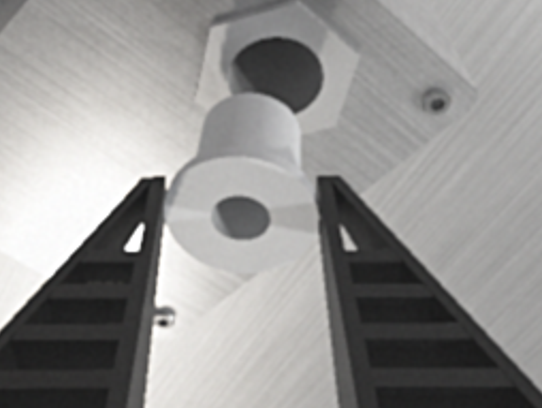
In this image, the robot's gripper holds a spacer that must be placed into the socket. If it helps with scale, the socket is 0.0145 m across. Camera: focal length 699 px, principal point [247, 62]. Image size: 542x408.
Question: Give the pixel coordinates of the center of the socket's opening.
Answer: [275, 79]
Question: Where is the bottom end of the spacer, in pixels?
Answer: [250, 134]
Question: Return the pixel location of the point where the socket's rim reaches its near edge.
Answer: [274, 36]
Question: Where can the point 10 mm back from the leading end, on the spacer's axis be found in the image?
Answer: [245, 179]
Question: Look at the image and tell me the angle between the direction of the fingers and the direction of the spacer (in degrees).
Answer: 5.0
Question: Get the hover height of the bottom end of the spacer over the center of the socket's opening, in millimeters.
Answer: 7.4
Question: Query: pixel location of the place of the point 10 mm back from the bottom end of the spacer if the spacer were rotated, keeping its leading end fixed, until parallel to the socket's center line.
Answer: [252, 179]
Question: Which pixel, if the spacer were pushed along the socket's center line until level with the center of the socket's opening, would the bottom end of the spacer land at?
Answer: [250, 105]
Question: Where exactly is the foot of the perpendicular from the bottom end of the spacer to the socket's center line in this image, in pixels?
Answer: [278, 107]
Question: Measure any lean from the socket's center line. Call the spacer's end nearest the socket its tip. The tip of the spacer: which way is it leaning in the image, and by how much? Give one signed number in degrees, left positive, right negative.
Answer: -5.0°
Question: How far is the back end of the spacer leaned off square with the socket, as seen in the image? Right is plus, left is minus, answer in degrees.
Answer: -5.0°
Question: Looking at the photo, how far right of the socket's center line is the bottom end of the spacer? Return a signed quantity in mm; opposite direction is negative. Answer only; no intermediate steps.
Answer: -4.1
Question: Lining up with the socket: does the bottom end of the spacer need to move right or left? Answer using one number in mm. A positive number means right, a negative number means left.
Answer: 4.1
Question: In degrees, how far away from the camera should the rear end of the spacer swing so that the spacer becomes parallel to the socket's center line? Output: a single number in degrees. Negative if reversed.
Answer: 0.3
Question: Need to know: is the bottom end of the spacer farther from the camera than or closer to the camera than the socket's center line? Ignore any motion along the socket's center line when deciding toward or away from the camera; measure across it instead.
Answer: farther
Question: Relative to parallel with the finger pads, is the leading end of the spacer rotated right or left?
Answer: right
